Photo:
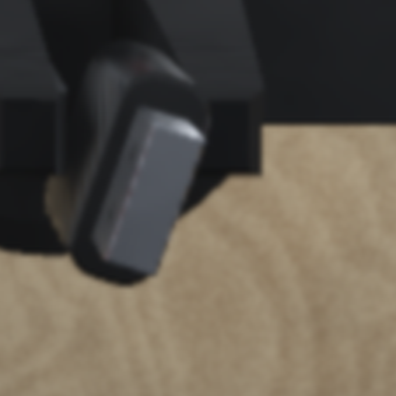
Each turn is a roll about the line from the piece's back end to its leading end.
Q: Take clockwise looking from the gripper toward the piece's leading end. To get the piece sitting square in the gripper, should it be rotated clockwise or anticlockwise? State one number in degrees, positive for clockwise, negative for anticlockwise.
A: 19
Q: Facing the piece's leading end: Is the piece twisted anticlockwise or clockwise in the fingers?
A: clockwise
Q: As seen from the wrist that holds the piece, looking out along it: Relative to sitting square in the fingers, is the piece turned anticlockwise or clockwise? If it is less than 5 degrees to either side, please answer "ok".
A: anticlockwise
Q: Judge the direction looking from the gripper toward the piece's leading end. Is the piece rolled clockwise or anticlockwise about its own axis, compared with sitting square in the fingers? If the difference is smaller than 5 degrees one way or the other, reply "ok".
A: anticlockwise
